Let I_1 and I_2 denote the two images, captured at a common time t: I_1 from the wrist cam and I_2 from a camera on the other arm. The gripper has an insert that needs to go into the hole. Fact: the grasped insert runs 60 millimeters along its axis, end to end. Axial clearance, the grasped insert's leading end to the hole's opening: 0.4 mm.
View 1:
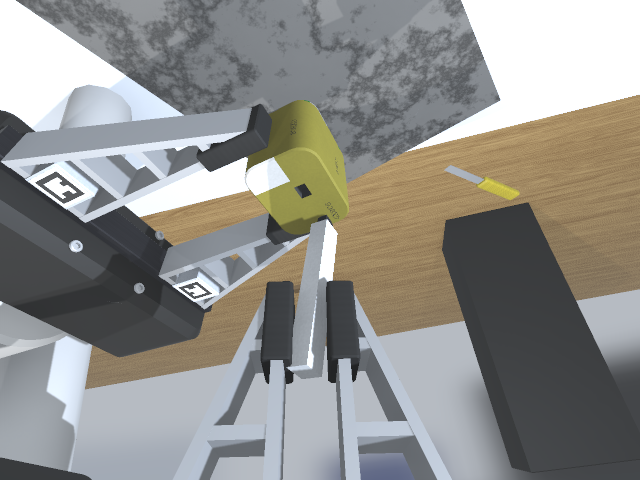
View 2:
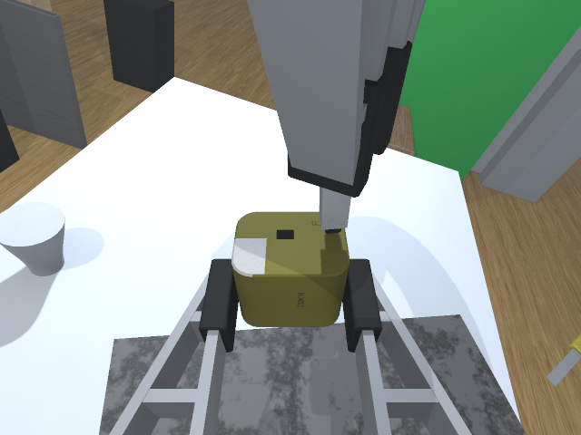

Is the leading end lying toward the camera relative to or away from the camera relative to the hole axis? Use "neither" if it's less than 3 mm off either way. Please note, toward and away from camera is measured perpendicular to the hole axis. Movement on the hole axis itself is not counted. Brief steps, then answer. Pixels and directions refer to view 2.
View 2: leading end at [332, 230], hole at [285, 234]
View 1: leading end at [325, 218], hole at [303, 191]
Let g be the gap along the axis, d the offset away from view 2's camera, and s the offset to the right in view 2
s ≈ 15.4 mm
In view 2 it looks 1.0 mm out along the axis: 0.67 g + 0.73 d - 0.07 s = 1.0
In view 1 it looks 10.2 mm out along the axis: 0.65 g - 0.31 d + 0.69 s = 10.2
Solving: g = 0.5 mm, d = 2.4 mm
=> neither
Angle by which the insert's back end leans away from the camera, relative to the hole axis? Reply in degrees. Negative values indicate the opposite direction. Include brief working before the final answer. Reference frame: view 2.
Leading end at [332, 230]
10 mm back along its center line: [333, 211]
If it were straight, that would be at [334, 208]
The difference has a component of 2.9 px toward the camera
At about 2.21 px/mm, that's 2.9 / 2.21 = 1.3 mm
Its back end leans asin(1.3 / 10) = 7° that way, so its leading end points away from the camera
=> -7
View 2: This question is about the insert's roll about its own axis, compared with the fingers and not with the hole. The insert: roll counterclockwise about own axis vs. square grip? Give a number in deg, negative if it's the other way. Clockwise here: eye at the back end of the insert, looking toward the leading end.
31
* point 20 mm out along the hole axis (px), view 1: [302, 232]
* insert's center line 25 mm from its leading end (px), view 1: [318, 271]
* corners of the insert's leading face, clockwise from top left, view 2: [326, 227], [336, 226], [338, 233], [327, 233]
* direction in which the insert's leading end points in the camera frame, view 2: [0.05, 0.61, 0.79]
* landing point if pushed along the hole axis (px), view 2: [332, 231]
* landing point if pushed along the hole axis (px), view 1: [325, 217]
